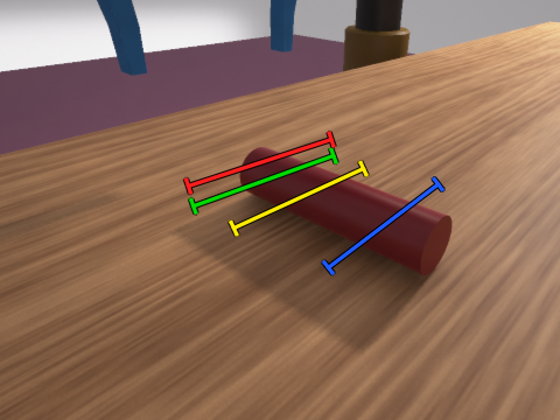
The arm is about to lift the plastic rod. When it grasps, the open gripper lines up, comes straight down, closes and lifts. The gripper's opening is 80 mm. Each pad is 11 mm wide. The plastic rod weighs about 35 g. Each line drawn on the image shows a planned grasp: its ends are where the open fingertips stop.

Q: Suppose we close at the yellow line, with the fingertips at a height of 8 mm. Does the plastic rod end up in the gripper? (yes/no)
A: yes
